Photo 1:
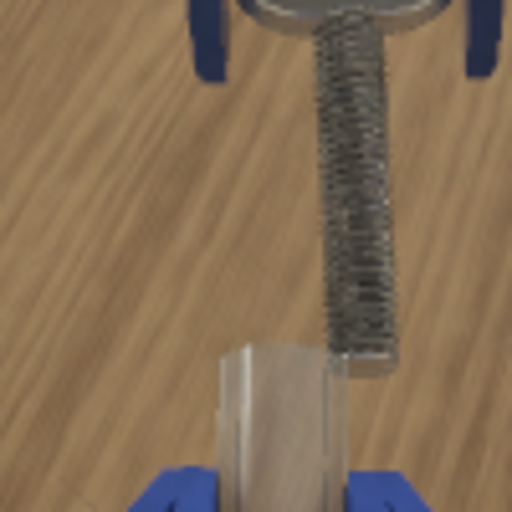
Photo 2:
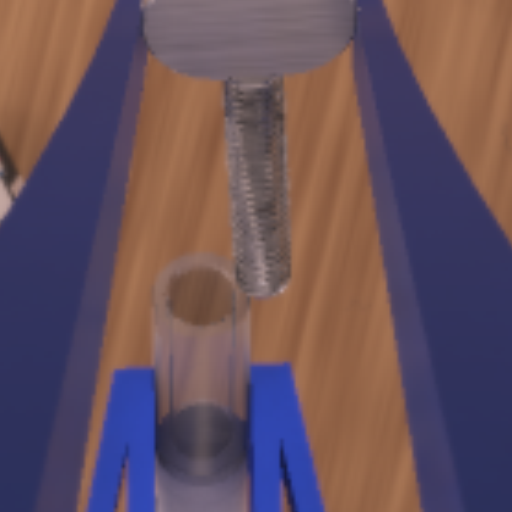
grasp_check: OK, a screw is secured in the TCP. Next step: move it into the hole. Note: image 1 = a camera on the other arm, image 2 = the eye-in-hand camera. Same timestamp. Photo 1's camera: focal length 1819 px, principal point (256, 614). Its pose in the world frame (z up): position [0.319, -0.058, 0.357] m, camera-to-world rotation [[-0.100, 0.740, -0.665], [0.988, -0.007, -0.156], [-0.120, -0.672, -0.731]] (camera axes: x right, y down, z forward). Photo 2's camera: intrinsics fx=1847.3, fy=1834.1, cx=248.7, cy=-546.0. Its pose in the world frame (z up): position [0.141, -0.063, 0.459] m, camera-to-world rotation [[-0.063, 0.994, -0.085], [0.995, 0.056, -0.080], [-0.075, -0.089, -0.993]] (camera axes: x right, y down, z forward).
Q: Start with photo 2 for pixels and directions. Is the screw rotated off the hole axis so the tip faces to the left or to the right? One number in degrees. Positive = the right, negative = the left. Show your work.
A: Tip at (263, 274)
30 mm back along its center line: (251, 58)
If it were straight, that would be at (268, 59)
The difference has a component of 16.8 px to the left
At about 10.61 px/mm, that's 16.8 / 10.61 = 1.6 mm
Its rear end leans asin(1.6 / 30) = 3° that way, so its tip points to the right
=> 3

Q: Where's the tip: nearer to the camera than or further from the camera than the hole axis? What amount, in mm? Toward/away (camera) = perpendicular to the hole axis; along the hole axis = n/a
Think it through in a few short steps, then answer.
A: Photo 2: tip at (263, 274), hole at (201, 294)
Photo 1: tip at (363, 368), hole at (284, 364)
Let g be the gap along the axis, d the offset away from photo 2's camera, and s the offset to the right in photo 2
s ≈ 6.2 mm
In photo 2 it looks 1.7 mm out along the axis: 0.62 g + 0.79 d - 0.02 s = 1.7
In photo 1 it looks -0.3 mm out along the axis: 0.95 g - 0.3 d + 0.02 s = -0.3
Solving: g = 0.2 mm, d = 2.1 mm
=> 2.1 mm further
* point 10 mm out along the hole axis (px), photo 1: (286, 242)
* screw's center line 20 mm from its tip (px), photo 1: (353, 130)
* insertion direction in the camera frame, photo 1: [-0.02, 0.99, -0.17]
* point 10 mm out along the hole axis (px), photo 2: (202, 225)
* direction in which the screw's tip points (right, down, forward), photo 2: [0.04, 0.89, 0.46]
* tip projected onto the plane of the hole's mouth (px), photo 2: (263, 276)
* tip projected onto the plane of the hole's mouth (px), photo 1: (363, 372)
